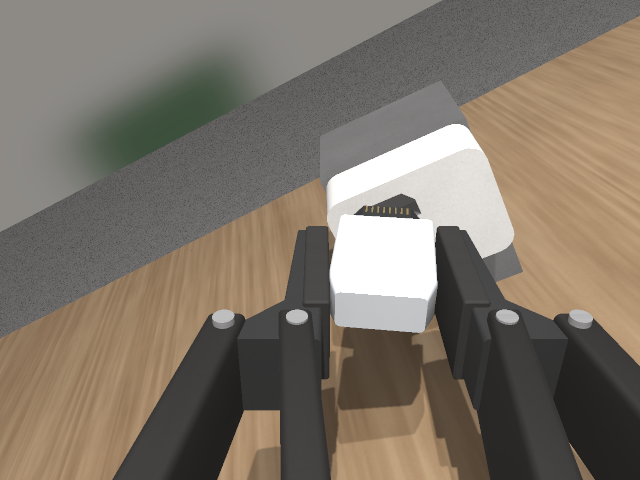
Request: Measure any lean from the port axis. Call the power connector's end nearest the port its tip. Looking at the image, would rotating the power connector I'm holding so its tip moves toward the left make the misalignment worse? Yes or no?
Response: No
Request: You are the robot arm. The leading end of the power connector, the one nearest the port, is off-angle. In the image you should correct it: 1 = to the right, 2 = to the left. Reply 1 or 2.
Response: 2
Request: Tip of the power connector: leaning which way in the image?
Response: Right
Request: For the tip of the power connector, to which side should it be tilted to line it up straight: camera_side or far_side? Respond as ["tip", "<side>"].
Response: ["tip", "far_side"]
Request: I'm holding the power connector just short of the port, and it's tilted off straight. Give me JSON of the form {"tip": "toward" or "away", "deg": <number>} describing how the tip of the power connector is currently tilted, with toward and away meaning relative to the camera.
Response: {"tip": "toward", "deg": 2}
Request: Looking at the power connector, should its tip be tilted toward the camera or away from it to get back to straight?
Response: away
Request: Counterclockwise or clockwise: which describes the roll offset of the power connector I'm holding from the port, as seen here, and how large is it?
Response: Clockwise, 26°.
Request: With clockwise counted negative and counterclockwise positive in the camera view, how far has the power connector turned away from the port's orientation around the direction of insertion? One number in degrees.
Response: -26°
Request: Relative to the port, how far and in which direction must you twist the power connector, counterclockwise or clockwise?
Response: Twist it 26° counterclockwise.
